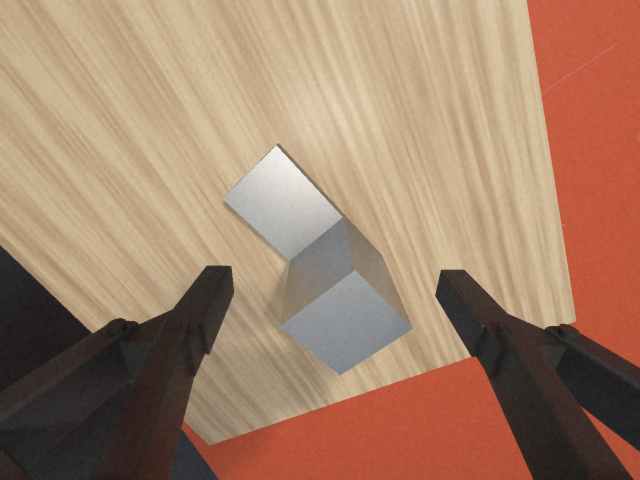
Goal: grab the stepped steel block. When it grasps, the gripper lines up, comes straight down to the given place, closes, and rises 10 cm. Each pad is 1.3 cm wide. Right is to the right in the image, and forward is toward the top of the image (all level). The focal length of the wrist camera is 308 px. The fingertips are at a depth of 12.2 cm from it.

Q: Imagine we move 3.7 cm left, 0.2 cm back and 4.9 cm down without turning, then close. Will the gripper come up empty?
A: Yes.

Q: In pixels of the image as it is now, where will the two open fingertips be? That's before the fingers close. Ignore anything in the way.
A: (185, 233) and (336, 236)

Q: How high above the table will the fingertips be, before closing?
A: 3.3 cm
